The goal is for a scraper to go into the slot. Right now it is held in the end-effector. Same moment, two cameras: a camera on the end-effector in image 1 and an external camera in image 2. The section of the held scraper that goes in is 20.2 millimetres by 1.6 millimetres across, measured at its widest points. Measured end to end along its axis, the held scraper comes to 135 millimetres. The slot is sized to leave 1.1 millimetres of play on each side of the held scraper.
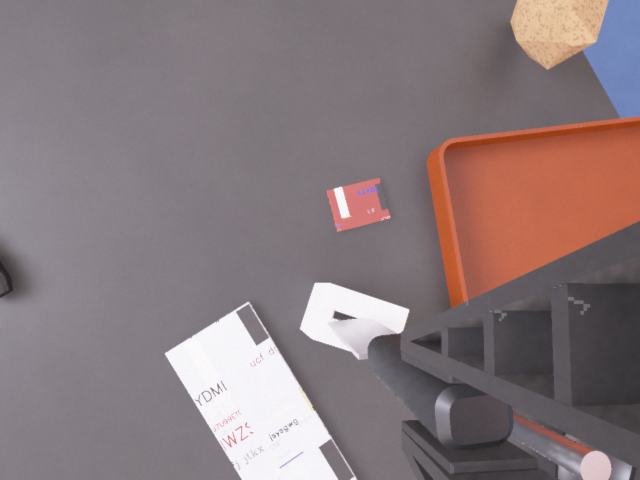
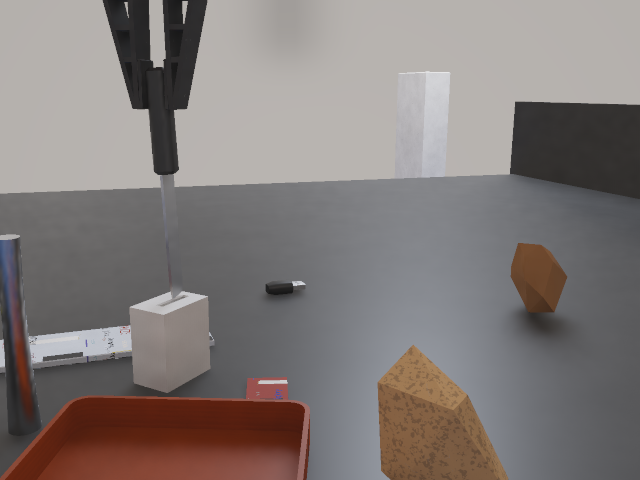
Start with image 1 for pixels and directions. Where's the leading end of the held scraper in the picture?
[347, 320]
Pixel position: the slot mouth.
[356, 321]
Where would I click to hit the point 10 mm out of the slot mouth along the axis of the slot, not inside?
[361, 323]
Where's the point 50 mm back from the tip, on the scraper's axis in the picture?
[372, 339]
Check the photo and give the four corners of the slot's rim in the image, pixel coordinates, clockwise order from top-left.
[335, 310], [380, 325], [377, 333], [332, 318]
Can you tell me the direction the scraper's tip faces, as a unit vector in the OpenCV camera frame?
[-0.13, 0.03, 0.99]
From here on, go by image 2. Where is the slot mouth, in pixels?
[172, 300]
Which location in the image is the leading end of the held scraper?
[177, 295]
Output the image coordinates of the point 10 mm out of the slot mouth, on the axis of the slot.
[172, 284]
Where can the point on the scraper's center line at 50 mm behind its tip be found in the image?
[170, 214]
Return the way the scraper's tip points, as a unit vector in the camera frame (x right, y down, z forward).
[0.04, 0.98, 0.19]
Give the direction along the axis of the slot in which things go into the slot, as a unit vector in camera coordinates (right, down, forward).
[-0.01, 0.98, 0.22]
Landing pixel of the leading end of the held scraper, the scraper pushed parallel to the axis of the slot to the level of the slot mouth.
[177, 298]
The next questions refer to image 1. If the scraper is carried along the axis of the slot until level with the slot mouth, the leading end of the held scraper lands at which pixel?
[346, 320]
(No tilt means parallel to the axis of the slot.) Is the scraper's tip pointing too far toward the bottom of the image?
No
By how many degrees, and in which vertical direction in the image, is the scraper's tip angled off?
3° up
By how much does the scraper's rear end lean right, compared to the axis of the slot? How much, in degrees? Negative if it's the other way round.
-1
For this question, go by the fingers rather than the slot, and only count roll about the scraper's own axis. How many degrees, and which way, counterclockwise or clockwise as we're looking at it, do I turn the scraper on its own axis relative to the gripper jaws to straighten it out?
6 degrees clockwise
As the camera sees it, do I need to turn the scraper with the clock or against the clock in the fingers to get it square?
with
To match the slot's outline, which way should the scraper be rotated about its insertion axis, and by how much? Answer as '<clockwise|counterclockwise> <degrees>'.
clockwise 24
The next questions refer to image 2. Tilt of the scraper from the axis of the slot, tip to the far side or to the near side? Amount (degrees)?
near side, 3 deg
